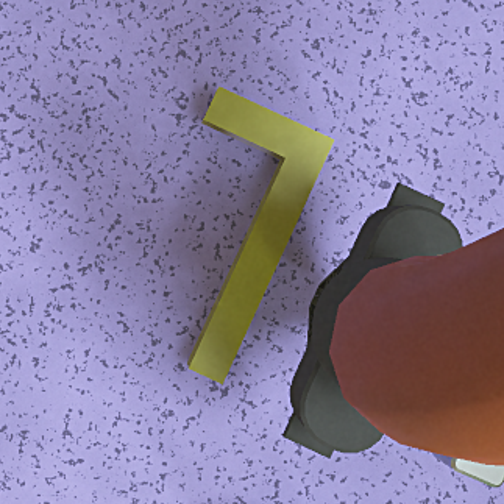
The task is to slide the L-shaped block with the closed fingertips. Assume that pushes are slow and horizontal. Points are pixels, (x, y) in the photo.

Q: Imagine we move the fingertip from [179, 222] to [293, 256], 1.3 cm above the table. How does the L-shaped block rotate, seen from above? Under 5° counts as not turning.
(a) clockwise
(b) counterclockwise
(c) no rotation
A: b
